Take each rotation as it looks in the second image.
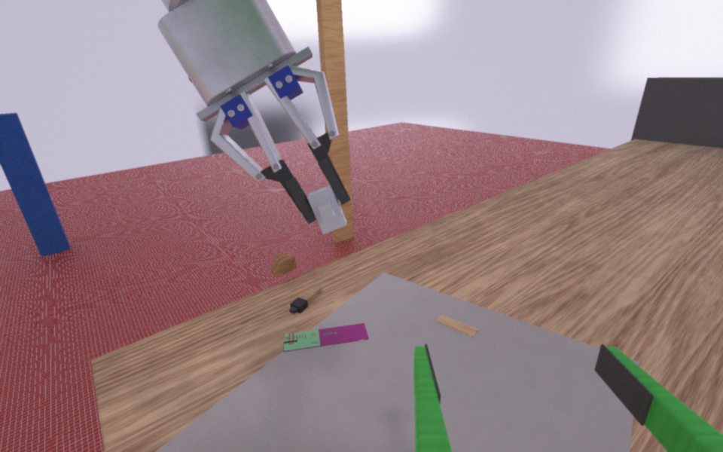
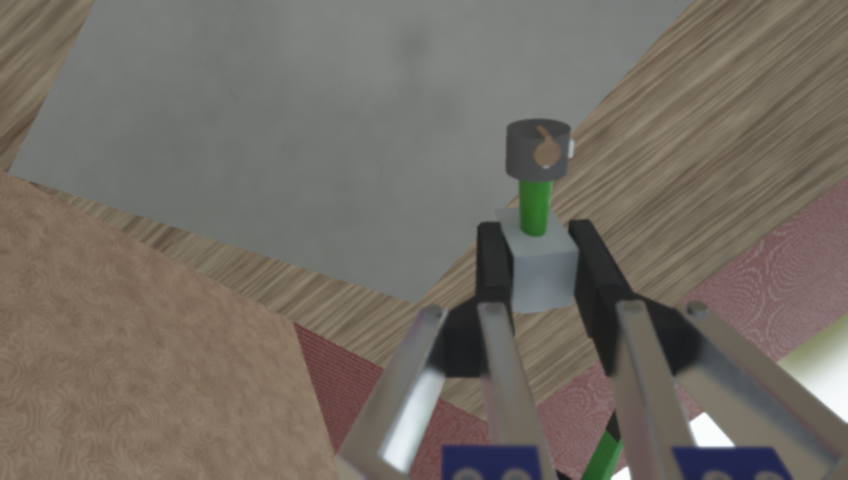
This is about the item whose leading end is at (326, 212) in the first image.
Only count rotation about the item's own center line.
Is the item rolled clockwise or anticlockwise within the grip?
anticlockwise
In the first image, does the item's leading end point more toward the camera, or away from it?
toward
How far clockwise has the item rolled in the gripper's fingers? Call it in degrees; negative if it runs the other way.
-8
